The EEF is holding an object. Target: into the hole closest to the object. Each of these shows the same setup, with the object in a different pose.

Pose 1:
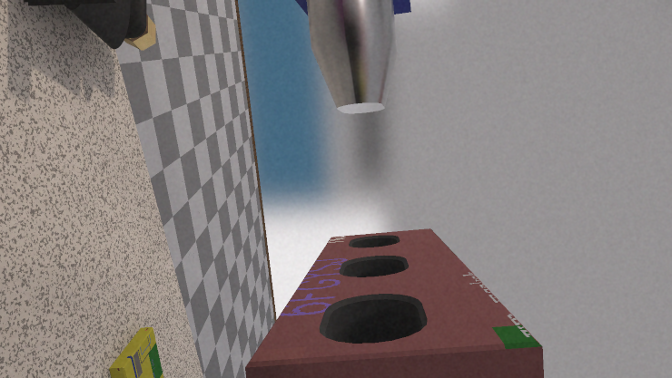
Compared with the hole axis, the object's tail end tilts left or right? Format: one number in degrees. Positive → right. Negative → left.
0

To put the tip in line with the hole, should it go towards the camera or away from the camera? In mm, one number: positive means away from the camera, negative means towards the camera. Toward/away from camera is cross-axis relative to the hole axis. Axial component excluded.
-2.1

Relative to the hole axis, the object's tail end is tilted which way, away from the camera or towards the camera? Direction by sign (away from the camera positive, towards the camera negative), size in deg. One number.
0

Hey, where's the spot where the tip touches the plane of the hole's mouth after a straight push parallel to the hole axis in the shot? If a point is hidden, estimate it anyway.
(379,310)

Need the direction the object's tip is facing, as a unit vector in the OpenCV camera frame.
[0.09, 0.99, 0.12]

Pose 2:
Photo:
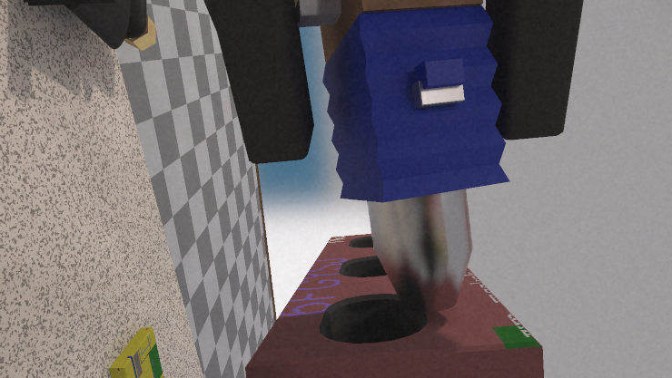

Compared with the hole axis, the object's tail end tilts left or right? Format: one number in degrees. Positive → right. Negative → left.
-3

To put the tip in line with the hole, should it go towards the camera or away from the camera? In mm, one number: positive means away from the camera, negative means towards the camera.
1.7

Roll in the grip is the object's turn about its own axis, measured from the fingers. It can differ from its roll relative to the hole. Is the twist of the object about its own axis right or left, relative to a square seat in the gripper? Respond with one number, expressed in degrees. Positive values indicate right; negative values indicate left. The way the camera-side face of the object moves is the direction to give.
17

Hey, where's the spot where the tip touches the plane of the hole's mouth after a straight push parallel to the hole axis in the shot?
(428,314)

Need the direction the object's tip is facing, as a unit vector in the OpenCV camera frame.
[0.14, 0.98, 0.12]

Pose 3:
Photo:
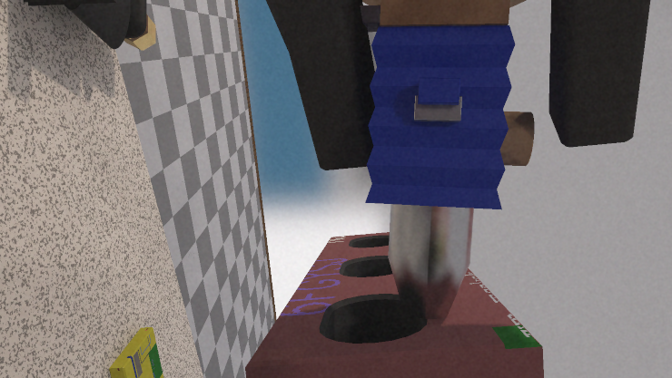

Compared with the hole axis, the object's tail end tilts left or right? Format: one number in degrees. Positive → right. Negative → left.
7

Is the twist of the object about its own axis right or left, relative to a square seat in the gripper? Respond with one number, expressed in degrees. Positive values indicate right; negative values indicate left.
6

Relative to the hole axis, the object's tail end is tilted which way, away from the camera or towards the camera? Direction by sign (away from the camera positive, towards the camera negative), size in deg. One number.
0

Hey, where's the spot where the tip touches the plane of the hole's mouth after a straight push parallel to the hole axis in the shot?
(426,311)

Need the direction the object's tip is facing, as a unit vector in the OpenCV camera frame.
[-0.04, 0.99, 0.13]

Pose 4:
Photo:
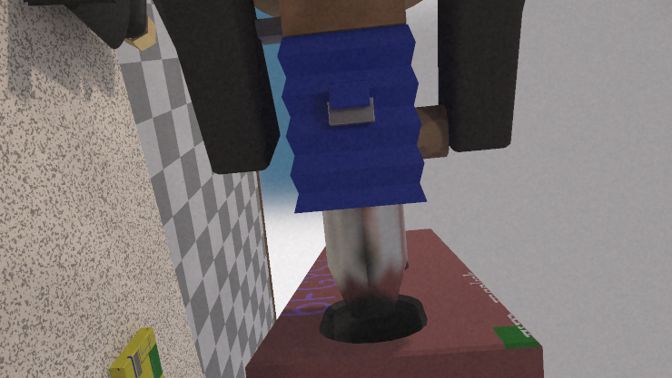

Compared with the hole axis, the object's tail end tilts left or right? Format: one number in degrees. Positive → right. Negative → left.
0

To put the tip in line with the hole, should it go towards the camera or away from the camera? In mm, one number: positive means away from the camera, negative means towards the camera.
0.0

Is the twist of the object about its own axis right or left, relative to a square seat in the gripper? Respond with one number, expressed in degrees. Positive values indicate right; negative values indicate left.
0

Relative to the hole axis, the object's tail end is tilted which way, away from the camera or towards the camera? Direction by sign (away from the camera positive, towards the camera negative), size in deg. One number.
0

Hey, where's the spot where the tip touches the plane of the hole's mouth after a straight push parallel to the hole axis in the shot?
(373,314)

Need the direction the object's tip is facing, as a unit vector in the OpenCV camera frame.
[0.09, 0.99, 0.12]

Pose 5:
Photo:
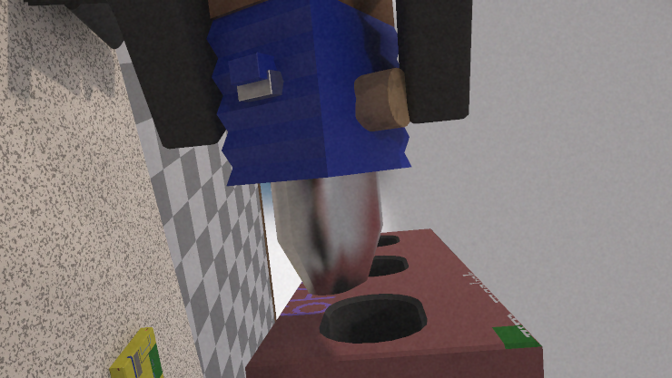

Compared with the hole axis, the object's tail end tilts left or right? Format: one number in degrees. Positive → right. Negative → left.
0

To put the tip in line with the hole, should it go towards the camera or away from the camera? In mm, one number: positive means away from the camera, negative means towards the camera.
0.7

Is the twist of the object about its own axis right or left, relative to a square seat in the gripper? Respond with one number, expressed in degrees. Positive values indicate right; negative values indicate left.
-28

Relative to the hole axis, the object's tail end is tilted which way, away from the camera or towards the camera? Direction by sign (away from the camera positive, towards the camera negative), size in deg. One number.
-1

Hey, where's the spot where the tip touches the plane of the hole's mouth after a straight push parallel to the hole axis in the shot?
(342,319)

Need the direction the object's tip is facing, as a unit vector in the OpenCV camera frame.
[0.10, 0.99, 0.13]

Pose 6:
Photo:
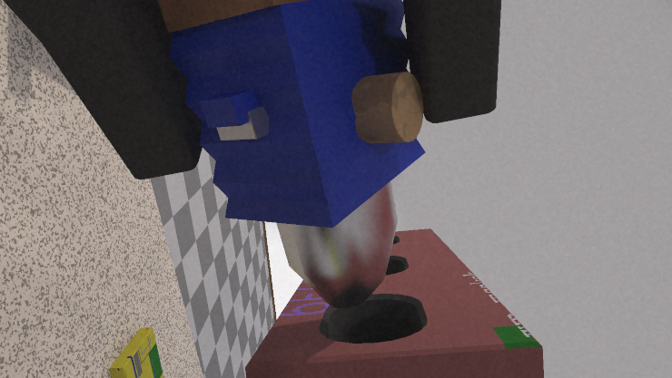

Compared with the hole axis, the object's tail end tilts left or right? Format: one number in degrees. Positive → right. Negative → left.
-6

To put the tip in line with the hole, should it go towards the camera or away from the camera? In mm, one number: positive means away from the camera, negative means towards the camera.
2.5

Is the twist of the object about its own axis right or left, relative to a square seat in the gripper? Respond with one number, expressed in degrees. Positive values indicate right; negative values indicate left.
-32

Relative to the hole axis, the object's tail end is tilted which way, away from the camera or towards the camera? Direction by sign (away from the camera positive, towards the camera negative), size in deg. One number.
-18

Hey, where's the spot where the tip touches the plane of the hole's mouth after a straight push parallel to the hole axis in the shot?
(359,320)

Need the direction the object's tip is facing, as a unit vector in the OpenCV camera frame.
[0.19, 0.89, 0.41]

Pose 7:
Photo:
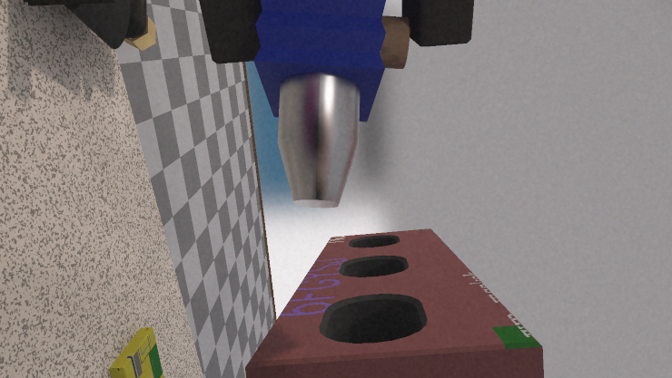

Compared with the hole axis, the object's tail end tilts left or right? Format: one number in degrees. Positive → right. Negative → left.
7

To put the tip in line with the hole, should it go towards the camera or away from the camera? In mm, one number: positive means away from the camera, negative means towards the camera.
-0.6

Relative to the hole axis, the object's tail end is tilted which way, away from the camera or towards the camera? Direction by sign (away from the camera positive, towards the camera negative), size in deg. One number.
10

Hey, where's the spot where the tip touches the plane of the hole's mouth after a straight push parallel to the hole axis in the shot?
(328,318)

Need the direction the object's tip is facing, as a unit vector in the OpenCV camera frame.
[-0.03, 1.00, -0.06]

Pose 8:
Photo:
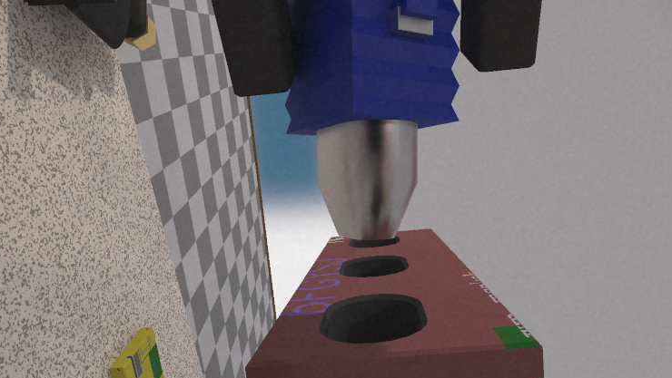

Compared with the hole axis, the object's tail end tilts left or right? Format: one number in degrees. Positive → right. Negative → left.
4

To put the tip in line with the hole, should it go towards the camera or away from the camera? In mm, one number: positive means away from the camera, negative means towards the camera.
-1.9

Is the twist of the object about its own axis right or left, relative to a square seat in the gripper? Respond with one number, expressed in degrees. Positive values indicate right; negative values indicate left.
31

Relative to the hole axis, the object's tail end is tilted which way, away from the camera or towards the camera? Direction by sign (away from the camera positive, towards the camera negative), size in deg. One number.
2

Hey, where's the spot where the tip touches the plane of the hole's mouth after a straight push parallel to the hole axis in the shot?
(372,311)

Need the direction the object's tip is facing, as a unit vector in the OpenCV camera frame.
[0.01, 1.00, 0.09]
